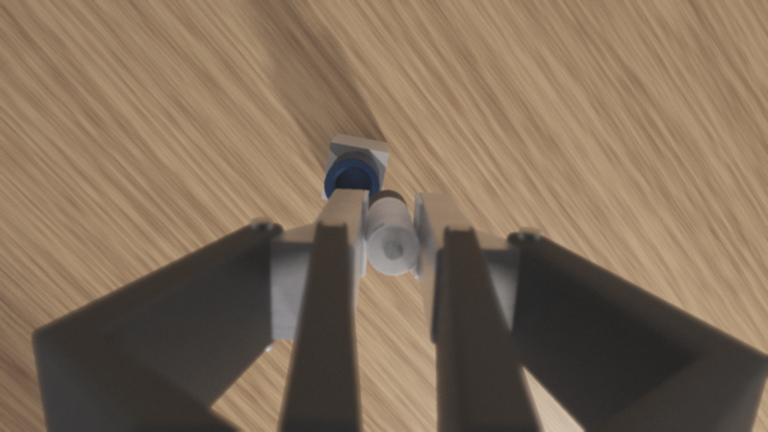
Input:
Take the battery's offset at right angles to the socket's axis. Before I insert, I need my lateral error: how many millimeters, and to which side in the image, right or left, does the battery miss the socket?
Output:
14.5 mm, right

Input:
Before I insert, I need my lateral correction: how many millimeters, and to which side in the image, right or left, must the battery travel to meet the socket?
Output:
14.5 mm, left

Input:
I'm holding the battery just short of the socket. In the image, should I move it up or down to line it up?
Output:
up

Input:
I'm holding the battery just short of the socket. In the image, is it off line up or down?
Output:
down

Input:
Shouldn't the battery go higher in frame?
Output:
Yes
